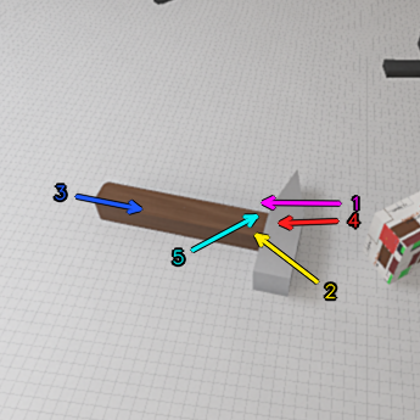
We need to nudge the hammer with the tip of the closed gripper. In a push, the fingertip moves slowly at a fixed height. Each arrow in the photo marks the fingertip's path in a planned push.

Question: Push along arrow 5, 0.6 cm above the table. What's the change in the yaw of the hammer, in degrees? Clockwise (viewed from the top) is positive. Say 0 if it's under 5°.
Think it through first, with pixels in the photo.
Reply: The push goes from [192, 249] to [255, 216].
In the photo, it goes mostly right.
The center of mass is at [274, 235]. Projected to the push's height, it's at [273, 241].
The push's line passes above the center of mass.
Pushing right, above the center of mass, turns it clockwise.
Answer: 47
